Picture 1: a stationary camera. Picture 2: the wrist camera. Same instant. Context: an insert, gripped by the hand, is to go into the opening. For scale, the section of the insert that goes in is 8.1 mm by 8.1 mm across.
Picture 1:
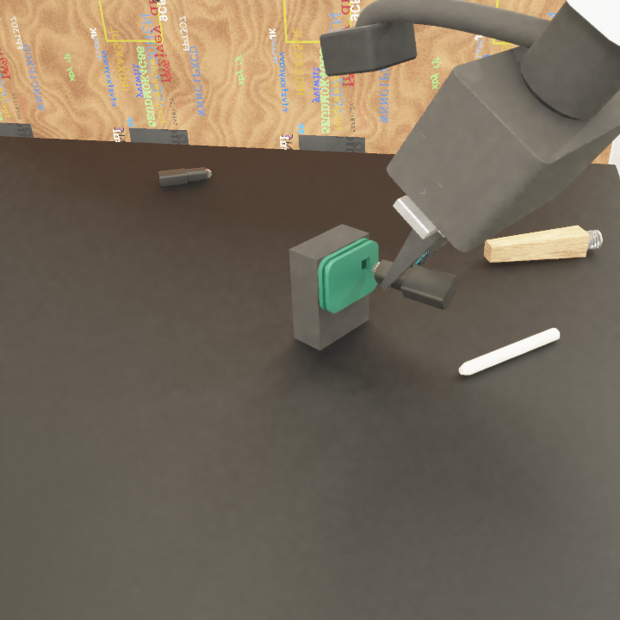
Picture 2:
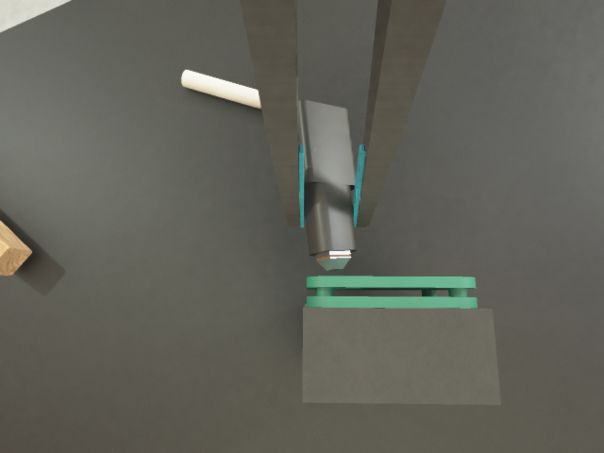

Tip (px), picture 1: (373, 268)
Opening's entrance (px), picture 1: (365, 264)
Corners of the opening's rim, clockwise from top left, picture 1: (361, 261), (370, 256), (369, 268), (361, 273)
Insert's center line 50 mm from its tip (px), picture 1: (441, 290)
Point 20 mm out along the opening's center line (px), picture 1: (390, 273)
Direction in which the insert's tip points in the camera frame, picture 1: [-0.79, -0.30, 0.53]
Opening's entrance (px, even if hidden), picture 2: (348, 278)
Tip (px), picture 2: (334, 269)
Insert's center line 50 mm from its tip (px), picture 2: (319, 129)
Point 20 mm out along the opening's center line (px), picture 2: (347, 217)
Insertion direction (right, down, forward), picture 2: [-0.01, 0.98, -0.19]
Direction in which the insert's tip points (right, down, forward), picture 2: [0.09, 0.97, -0.21]
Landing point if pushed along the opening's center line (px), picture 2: (335, 279)
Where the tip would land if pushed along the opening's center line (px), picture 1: (369, 267)
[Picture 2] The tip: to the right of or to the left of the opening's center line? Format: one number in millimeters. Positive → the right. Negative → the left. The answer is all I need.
-4
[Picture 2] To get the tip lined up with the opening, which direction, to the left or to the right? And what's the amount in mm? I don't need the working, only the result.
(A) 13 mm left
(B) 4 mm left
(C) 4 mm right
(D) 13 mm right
C
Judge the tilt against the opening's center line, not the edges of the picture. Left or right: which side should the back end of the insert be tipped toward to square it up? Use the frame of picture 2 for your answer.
Right
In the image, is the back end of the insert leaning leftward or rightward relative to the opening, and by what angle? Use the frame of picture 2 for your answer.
Leftward, 6°
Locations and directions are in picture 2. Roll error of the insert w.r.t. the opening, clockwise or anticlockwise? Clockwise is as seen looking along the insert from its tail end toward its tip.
Anticlockwise
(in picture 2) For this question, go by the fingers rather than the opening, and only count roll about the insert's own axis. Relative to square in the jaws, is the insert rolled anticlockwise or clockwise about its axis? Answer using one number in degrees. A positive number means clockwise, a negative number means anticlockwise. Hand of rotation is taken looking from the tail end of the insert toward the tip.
-30
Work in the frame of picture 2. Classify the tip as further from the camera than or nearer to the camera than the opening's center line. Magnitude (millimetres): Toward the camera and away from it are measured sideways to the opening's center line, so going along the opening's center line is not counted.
Further, 3 mm
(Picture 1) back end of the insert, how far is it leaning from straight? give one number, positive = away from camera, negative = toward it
+5°
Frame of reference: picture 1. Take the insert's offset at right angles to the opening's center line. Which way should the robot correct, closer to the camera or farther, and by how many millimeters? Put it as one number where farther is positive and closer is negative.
-5 mm
